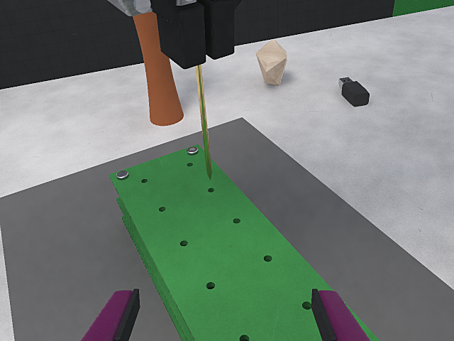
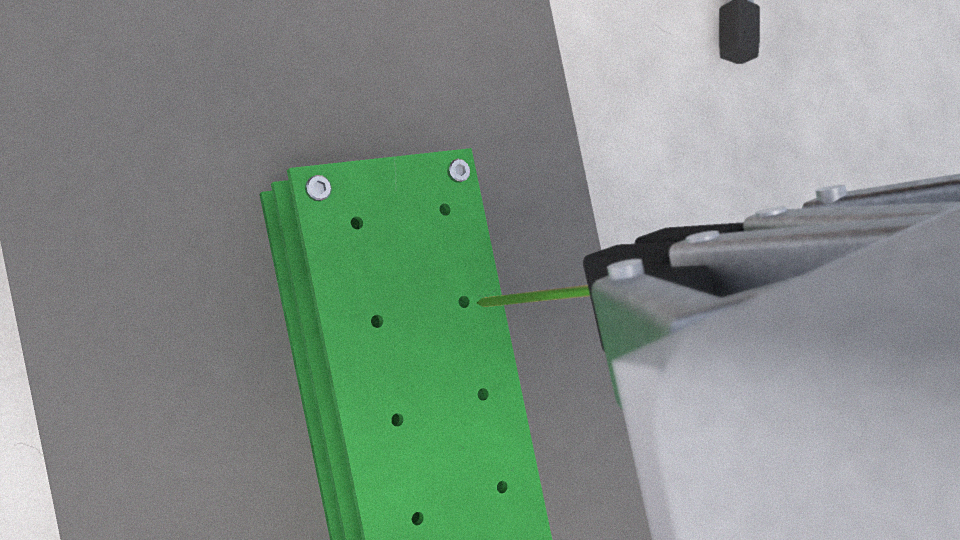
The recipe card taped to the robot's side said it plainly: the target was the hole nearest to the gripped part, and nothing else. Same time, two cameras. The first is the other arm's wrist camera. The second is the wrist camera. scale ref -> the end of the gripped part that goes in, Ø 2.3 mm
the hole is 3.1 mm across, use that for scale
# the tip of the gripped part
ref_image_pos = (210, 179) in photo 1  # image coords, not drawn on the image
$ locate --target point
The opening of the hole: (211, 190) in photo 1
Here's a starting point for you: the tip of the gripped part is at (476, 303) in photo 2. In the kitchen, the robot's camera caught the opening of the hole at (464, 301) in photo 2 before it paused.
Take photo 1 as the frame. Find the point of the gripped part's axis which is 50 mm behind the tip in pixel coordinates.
(198, 72)
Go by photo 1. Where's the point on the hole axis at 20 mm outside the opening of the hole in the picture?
(206, 153)
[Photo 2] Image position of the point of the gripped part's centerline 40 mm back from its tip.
(575, 291)
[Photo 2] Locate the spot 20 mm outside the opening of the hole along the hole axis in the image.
(504, 295)
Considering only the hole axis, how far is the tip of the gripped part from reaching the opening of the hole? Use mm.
7 mm
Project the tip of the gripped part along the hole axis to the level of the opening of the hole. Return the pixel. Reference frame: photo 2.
(464, 304)
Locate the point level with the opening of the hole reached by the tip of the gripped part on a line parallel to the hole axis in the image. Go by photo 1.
(211, 191)
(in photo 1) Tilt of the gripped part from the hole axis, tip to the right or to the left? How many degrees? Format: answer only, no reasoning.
Left, 1°
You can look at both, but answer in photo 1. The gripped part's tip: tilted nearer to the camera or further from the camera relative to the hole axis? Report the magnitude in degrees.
Further, 1°
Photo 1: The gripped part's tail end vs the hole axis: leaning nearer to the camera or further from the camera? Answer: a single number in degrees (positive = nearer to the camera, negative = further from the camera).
1
